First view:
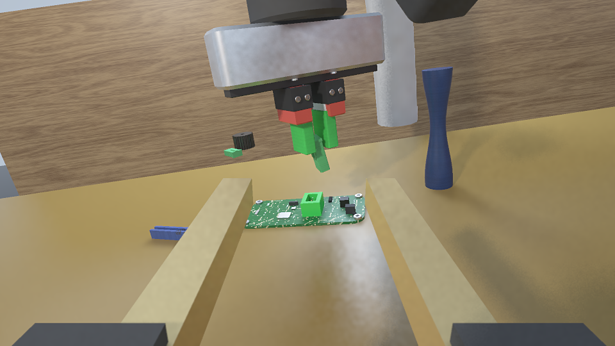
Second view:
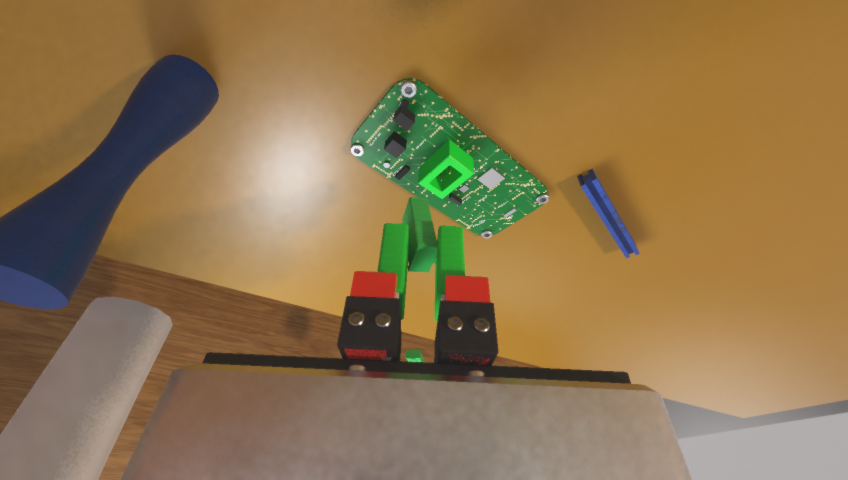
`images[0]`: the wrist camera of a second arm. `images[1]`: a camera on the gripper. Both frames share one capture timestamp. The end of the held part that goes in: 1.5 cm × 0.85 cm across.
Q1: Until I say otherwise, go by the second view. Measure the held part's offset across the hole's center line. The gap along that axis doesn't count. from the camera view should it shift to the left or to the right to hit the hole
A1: to the right

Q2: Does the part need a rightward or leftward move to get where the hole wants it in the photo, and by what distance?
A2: Rightward, 14.2 mm

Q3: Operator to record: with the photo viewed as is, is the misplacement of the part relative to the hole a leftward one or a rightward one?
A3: Leftward

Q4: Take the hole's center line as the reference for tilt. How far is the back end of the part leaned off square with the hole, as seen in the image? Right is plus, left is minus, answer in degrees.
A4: 10°

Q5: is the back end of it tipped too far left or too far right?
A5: right

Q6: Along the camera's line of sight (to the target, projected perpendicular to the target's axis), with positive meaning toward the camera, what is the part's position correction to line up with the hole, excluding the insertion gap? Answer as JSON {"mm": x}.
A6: {"mm": -1.2}

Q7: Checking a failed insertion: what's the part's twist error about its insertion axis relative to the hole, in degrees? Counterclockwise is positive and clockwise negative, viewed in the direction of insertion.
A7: 25°

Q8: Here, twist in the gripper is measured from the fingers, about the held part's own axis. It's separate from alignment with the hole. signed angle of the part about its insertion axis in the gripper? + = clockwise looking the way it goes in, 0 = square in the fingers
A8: +14°

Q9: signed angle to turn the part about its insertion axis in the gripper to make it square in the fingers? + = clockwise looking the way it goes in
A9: -14°

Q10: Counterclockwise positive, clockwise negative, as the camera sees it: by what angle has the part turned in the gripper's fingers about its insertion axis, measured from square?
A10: -14°
